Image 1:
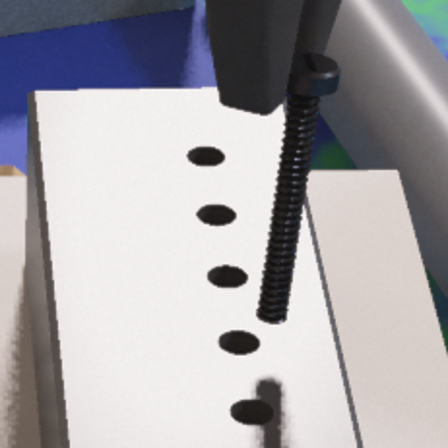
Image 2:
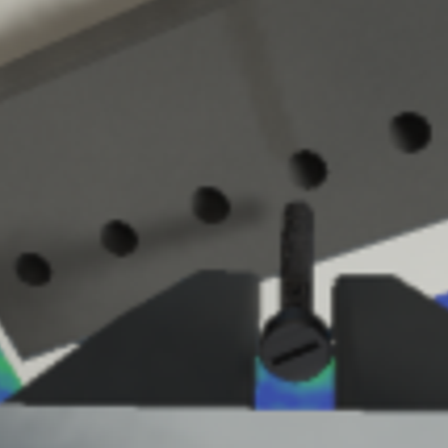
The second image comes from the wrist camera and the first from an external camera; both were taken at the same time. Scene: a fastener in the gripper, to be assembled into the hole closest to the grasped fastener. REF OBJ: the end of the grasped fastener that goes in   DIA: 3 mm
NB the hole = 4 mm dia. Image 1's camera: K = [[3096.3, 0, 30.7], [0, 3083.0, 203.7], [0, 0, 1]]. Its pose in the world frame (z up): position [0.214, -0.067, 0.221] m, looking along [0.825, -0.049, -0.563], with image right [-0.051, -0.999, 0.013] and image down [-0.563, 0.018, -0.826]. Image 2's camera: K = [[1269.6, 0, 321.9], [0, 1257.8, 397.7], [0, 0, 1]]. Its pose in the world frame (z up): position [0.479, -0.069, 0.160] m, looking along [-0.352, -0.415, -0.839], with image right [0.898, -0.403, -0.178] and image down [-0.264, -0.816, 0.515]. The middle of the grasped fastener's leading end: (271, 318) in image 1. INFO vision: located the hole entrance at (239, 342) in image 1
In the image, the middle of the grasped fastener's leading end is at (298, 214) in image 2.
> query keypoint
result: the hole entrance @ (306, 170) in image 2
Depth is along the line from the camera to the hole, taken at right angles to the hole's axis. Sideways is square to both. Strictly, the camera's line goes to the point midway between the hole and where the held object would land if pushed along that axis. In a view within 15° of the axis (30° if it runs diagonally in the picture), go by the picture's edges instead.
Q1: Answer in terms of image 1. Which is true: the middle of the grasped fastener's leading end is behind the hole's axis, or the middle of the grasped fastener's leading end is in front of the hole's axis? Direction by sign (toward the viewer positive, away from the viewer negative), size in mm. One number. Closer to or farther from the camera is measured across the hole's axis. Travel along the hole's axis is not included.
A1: 0.9
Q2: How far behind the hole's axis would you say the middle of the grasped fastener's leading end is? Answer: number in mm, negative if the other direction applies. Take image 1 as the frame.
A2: -0.9
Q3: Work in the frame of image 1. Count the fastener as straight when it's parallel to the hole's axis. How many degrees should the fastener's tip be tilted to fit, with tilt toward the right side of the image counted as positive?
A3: 4°
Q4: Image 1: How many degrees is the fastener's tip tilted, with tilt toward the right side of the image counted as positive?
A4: -4°
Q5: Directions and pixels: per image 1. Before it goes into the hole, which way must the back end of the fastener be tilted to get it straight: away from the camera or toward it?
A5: The back end must be tilted 10° toward the camera.
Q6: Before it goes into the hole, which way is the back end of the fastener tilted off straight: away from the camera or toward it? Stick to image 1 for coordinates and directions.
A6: The back end is tilted 10° away from the camera.
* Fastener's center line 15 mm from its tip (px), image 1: (293, 169)
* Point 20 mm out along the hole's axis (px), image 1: (250, 163)
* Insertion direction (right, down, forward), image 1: [-0.01, 0.83, 0.56]
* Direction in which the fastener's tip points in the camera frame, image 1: [-0.10, 0.90, 0.42]
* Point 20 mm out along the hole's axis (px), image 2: (260, 259)
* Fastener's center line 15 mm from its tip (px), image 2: (296, 289)
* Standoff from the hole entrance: 3.7 mm
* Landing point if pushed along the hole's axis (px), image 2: (305, 198)
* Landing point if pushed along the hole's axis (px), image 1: (268, 350)
